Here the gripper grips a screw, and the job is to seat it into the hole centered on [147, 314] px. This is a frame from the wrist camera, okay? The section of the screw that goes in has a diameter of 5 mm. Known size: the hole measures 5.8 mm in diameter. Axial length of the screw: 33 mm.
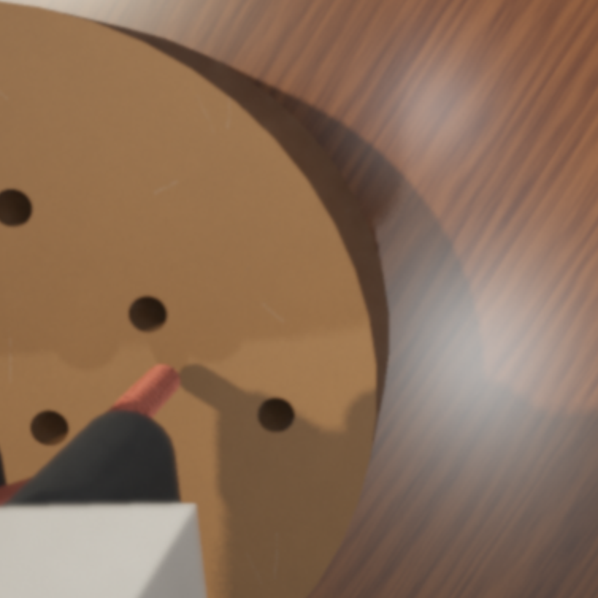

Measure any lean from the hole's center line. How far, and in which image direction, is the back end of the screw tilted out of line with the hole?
3° to the left
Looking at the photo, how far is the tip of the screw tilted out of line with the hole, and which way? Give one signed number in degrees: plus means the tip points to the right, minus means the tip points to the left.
3°
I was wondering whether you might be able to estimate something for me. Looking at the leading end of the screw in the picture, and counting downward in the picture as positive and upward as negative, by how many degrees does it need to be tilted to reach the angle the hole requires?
+4°
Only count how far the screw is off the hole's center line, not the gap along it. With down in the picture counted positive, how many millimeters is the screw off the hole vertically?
8.6 mm
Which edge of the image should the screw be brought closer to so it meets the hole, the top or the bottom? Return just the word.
top
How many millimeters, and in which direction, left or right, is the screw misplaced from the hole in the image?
3.6 mm, right
